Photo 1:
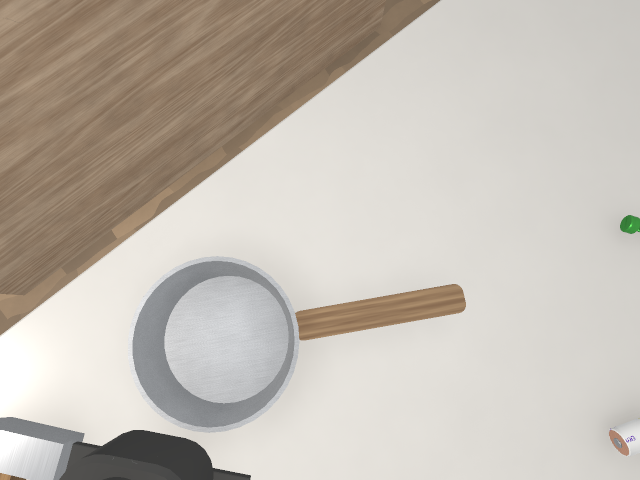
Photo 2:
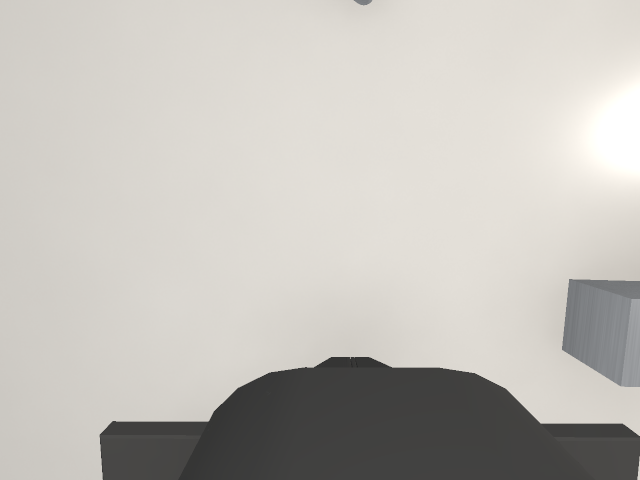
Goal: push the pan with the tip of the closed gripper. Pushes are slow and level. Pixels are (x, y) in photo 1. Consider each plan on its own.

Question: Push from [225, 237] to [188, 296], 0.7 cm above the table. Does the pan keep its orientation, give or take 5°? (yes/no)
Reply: no

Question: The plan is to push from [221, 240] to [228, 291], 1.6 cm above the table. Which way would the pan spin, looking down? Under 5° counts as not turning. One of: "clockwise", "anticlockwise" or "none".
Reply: none

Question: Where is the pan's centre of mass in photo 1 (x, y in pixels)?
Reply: [235, 336]

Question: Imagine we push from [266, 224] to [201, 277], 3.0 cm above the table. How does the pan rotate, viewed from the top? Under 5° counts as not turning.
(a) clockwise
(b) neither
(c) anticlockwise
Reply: c

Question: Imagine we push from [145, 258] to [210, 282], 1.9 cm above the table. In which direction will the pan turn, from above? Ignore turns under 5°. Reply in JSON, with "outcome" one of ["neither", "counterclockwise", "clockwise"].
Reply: {"outcome": "clockwise"}

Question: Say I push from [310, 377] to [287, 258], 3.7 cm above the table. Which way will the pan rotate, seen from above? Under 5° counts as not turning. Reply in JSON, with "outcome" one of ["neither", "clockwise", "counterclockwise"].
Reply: {"outcome": "counterclockwise"}

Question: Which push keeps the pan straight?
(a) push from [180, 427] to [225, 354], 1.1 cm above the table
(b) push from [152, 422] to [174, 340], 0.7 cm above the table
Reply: (a)
